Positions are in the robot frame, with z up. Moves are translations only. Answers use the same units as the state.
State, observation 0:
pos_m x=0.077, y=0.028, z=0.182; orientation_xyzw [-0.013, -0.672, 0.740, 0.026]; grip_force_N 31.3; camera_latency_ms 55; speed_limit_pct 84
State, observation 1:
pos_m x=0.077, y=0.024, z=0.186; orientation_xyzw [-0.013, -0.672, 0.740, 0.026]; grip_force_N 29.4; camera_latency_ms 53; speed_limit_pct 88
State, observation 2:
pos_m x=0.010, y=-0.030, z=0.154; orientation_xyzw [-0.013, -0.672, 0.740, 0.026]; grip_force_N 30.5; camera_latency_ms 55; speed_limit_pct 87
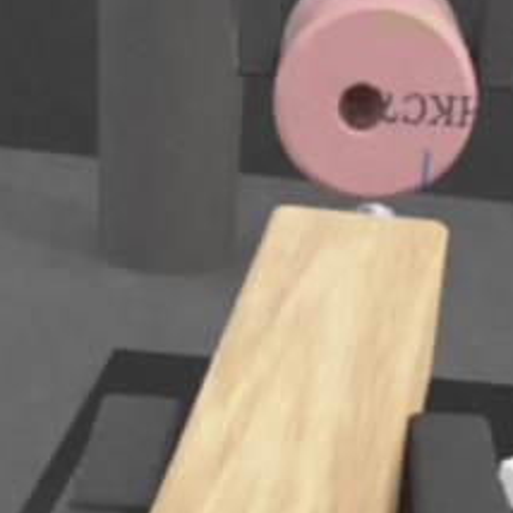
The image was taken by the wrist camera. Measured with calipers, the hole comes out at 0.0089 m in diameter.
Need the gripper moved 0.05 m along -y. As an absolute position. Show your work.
Now at x=0.010, y=-0.030, z=0.154
Move by x=0.000, y=-0.050, z=0.000
x: 0.010 + 0.000 = 0.010
y: -0.030 - 0.050 = -0.080
z: 0.154 + 0.000 = 0.154
Answer: x=0.010, y=-0.080, z=0.154
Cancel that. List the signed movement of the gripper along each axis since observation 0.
x=-0.067, y=-0.058, z=-0.028
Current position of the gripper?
x=0.010, y=-0.030, z=0.154
